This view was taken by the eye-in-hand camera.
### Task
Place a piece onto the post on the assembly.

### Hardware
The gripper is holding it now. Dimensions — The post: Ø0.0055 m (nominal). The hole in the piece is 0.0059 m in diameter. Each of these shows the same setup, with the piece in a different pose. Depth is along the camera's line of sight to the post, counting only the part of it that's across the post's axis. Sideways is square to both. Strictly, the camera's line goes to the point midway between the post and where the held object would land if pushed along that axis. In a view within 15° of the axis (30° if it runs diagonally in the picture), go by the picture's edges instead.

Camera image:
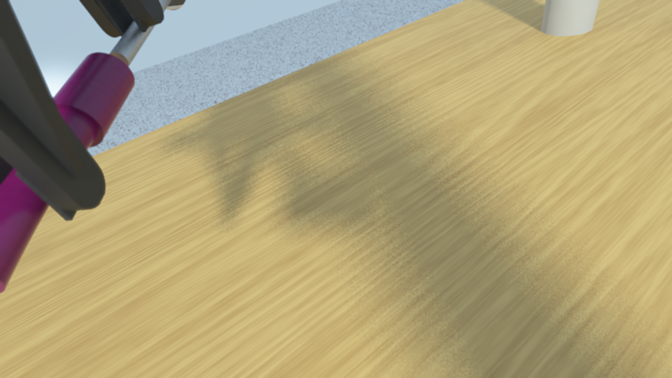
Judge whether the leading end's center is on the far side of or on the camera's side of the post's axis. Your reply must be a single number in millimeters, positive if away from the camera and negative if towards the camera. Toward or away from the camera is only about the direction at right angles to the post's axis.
0
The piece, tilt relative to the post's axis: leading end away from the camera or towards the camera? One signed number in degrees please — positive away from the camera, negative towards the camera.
0
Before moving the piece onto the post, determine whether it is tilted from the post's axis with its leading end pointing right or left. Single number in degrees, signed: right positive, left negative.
0
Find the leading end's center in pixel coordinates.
(109, 73)

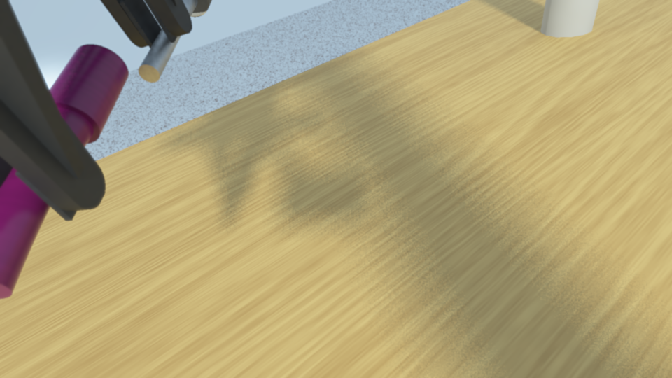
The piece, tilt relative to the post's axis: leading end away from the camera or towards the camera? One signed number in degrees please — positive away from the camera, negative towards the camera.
-2
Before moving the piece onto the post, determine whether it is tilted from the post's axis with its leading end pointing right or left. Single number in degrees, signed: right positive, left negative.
-3
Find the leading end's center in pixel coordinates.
(102, 65)

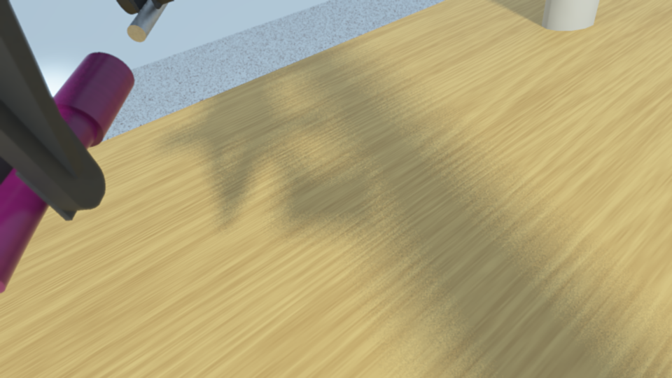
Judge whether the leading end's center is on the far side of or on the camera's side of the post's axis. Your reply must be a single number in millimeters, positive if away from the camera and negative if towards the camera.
0
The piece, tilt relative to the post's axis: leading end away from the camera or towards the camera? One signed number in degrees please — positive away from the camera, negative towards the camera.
0
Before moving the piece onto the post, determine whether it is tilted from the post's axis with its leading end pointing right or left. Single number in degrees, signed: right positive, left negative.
0
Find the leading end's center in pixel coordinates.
(109, 73)

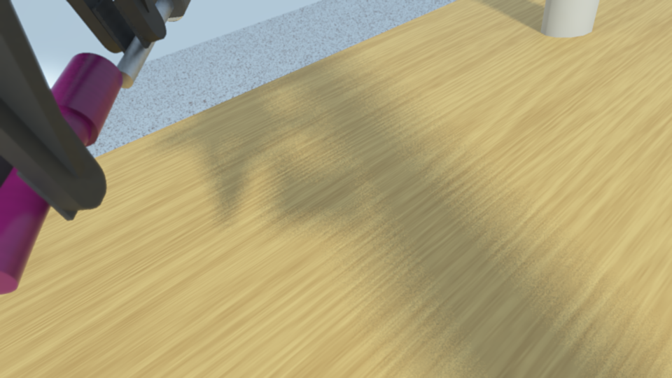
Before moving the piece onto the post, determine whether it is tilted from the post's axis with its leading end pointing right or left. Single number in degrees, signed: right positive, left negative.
-2
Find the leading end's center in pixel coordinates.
(96, 73)

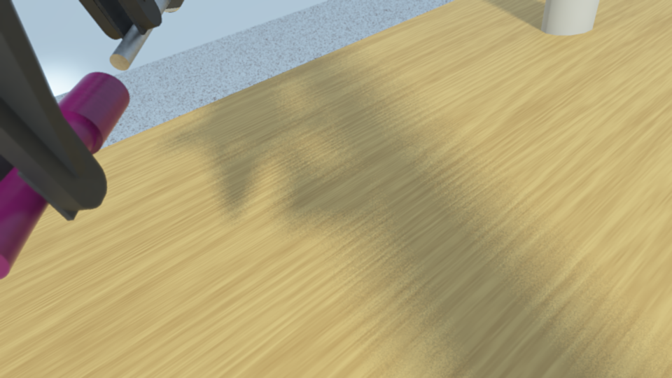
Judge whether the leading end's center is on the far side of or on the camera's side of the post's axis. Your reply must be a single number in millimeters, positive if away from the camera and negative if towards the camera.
1
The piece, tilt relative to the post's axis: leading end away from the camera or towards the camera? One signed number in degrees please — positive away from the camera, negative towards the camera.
10
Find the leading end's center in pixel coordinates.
(105, 93)

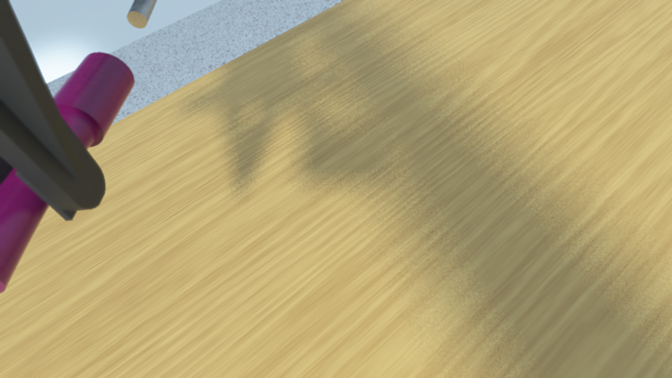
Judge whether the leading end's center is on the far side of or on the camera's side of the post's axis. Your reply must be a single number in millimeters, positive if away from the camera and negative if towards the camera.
3
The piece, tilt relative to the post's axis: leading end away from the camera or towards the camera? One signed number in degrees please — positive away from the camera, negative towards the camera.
4
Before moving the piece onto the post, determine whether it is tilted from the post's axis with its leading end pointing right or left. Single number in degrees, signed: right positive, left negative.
5
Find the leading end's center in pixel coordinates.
(109, 73)

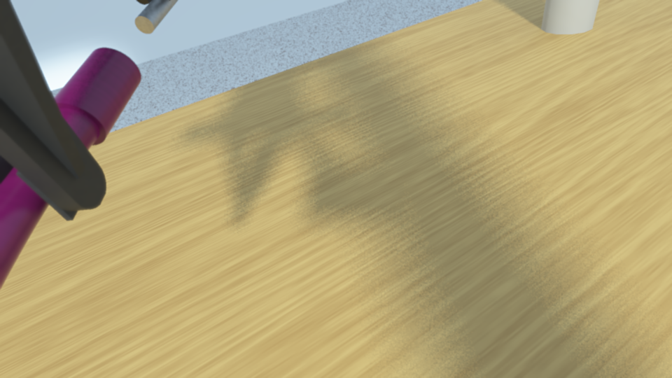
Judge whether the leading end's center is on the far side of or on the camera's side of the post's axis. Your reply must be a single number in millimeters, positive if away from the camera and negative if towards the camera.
1
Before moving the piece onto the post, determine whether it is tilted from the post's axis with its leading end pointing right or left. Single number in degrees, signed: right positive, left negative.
-2
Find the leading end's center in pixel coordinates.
(116, 68)

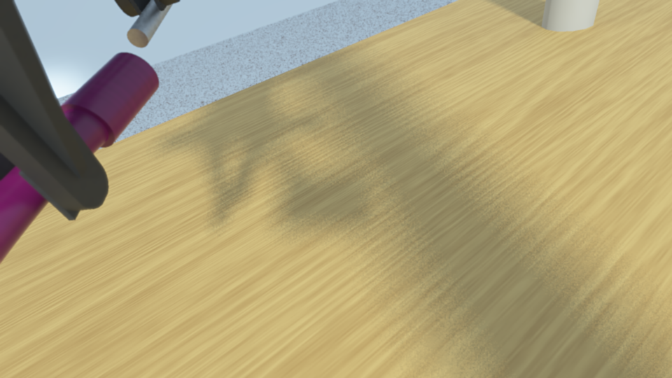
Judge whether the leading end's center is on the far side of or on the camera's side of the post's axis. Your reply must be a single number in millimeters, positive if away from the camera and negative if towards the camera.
3
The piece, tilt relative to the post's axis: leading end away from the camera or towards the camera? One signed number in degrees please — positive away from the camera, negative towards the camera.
-8
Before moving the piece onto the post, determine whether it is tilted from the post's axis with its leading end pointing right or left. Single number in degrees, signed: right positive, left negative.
7
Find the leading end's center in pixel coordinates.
(136, 73)
